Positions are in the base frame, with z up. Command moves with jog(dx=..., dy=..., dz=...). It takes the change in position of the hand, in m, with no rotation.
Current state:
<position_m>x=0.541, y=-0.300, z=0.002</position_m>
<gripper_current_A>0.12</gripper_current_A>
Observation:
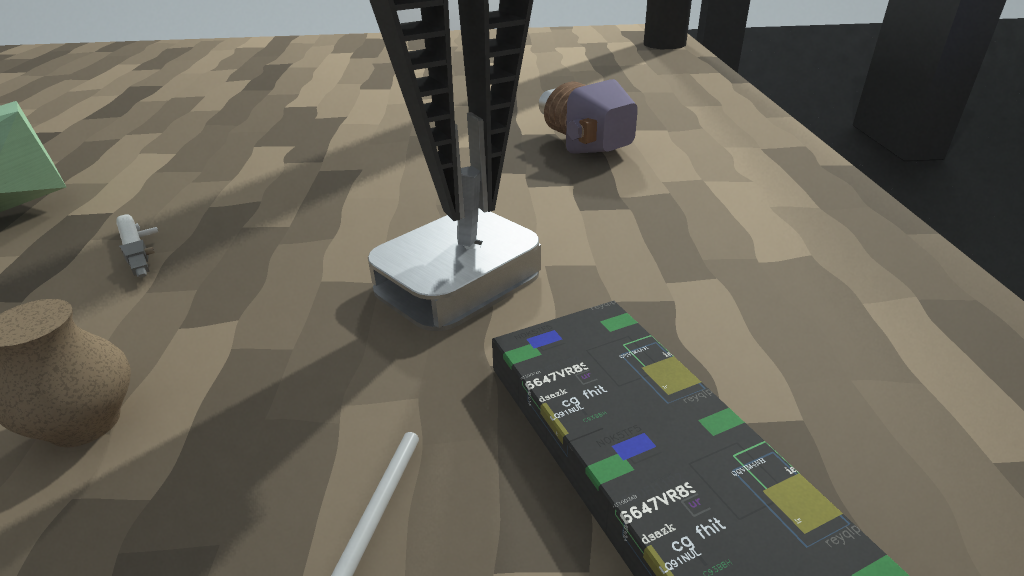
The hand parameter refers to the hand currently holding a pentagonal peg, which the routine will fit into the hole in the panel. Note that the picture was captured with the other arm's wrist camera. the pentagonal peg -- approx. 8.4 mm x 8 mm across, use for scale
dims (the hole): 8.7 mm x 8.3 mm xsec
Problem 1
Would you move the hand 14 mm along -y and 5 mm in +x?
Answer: jog(dx=0.005, dy=-0.014, dz=0.000)

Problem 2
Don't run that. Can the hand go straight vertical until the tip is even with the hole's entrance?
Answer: jog(dx=0.000, dy=0.000, dz=-0.001)

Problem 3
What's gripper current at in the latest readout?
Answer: 0.12 A
